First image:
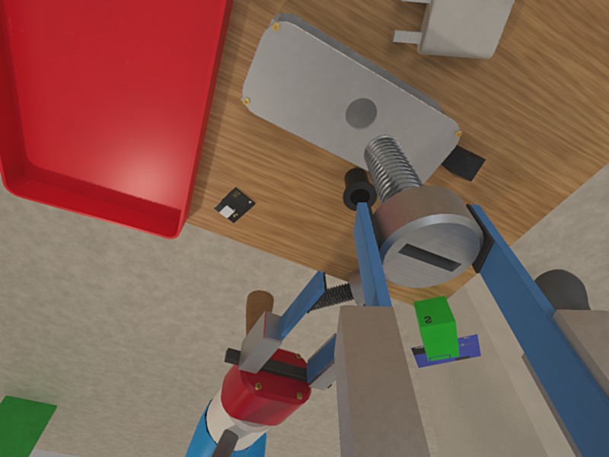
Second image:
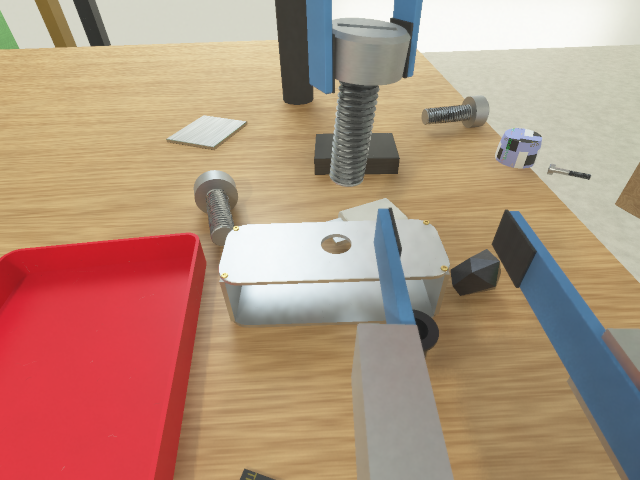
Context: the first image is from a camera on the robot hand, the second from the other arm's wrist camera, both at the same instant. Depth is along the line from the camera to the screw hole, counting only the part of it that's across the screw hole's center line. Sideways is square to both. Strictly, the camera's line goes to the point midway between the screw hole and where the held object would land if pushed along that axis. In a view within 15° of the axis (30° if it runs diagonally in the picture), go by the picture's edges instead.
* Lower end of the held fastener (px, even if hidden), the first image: [381, 151]
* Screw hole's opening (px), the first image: [361, 114]
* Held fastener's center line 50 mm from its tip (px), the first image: [409, 211]
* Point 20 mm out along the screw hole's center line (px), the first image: [365, 126]
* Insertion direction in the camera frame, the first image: [0.01, -0.62, 0.78]
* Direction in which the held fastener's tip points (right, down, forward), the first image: [-0.05, -0.68, 0.73]
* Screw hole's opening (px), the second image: [336, 243]
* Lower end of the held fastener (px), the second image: [346, 178]
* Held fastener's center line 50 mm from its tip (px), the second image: [358, 88]
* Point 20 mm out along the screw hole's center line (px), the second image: [336, 219]
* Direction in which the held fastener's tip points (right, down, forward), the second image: [-0.07, 0.74, 0.67]
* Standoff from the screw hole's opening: 49.1 mm
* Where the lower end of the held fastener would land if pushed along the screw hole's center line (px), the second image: [344, 243]
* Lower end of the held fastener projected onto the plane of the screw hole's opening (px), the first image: [368, 118]
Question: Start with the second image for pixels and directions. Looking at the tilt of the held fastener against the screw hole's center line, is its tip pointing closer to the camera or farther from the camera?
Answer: Farther
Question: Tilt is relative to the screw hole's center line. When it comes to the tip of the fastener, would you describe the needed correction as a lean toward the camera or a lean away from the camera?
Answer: Toward
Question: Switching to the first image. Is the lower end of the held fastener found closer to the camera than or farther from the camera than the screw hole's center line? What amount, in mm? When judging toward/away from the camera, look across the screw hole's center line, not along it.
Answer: Farther, 4.5 mm
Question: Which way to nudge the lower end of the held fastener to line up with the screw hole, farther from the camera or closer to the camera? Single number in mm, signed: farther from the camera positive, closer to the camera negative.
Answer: -4.5
